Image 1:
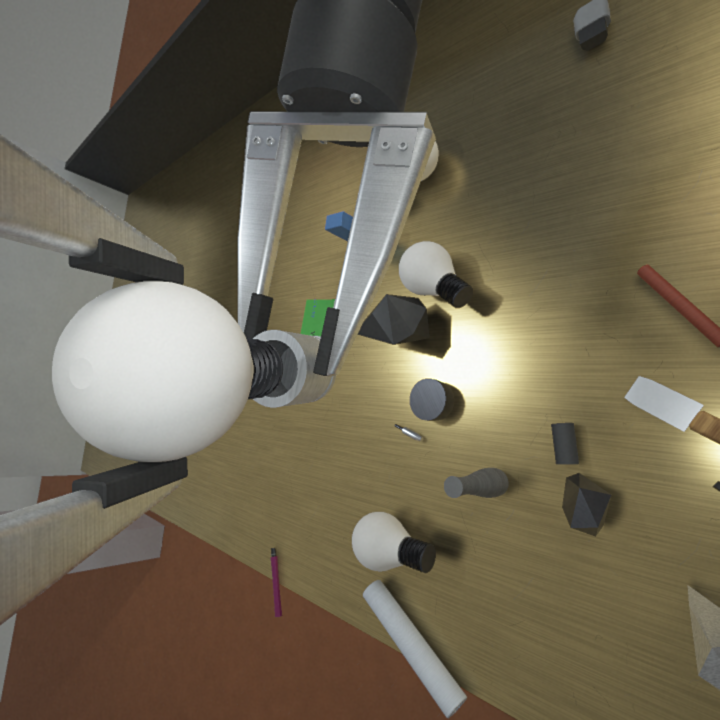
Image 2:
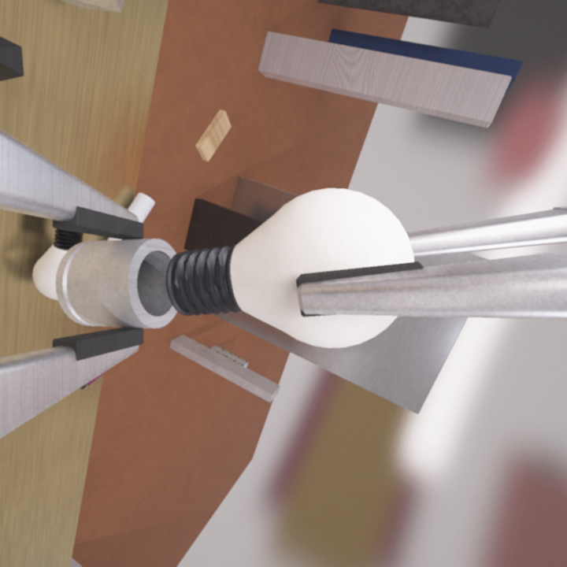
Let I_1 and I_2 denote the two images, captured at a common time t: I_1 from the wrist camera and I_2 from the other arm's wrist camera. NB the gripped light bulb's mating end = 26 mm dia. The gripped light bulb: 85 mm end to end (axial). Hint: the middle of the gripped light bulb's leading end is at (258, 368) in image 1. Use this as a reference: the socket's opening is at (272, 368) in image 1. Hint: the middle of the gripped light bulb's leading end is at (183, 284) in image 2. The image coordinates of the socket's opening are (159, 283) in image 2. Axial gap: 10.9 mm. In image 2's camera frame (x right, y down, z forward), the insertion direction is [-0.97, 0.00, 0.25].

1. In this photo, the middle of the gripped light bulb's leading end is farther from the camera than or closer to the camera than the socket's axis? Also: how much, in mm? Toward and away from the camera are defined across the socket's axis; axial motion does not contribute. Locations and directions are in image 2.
Farther, 0.1 mm
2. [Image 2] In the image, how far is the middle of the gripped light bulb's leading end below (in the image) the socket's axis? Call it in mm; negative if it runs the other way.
0.3
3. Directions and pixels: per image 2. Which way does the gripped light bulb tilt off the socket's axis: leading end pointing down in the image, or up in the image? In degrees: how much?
Down, 5°
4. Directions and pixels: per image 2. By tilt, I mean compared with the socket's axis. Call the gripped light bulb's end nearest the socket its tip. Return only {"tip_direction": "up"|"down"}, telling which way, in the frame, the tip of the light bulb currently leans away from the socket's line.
{"tip_direction": "down"}
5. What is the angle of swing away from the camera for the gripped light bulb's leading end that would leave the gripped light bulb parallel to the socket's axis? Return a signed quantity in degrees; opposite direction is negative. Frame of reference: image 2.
0
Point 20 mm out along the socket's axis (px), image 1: (245, 368)
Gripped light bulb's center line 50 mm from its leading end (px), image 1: (179, 370)
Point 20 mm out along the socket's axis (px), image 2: (204, 283)
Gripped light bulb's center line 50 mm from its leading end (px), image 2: (307, 271)
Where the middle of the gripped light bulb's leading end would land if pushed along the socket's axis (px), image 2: (159, 284)
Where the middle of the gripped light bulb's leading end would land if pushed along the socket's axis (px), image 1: (272, 368)
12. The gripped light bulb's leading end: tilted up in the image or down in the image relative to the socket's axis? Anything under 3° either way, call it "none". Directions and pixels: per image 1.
none
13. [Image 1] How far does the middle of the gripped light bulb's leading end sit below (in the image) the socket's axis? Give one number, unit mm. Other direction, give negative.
0.1
